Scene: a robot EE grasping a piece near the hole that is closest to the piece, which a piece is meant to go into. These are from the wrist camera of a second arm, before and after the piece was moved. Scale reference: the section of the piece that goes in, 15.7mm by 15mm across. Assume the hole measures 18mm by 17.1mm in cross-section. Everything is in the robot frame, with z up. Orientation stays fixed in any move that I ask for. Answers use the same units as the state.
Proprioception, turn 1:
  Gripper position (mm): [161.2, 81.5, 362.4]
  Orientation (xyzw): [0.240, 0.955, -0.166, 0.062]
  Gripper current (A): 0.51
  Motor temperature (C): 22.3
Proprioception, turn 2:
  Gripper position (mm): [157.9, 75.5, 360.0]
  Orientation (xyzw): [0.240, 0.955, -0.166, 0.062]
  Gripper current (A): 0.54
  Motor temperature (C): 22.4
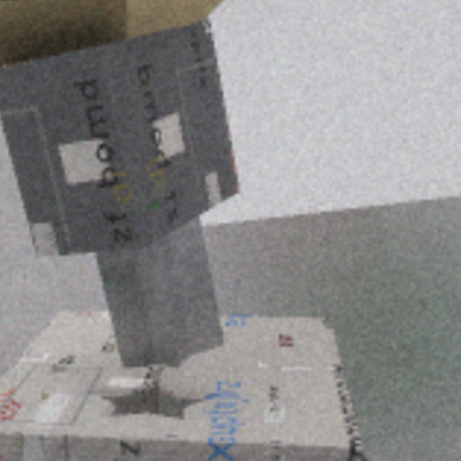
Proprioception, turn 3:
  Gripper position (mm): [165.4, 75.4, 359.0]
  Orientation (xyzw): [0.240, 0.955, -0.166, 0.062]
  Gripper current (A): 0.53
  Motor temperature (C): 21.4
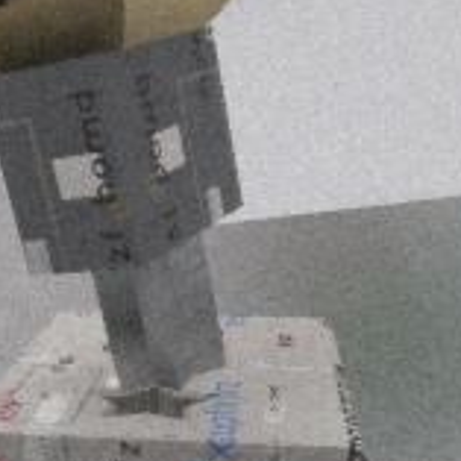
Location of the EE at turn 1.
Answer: [161.2, 81.5, 362.4]
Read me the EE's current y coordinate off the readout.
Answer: 75.4 mm
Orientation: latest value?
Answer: [0.240, 0.955, -0.166, 0.062]
